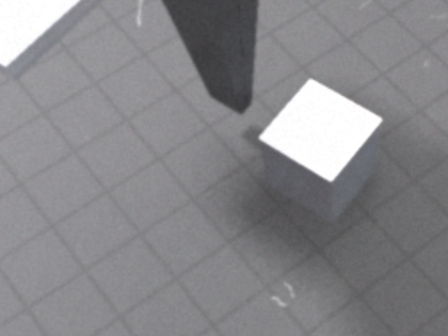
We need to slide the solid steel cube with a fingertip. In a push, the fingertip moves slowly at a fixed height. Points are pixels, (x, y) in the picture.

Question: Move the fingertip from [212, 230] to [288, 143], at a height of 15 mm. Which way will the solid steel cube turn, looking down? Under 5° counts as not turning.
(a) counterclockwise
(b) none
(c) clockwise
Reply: c
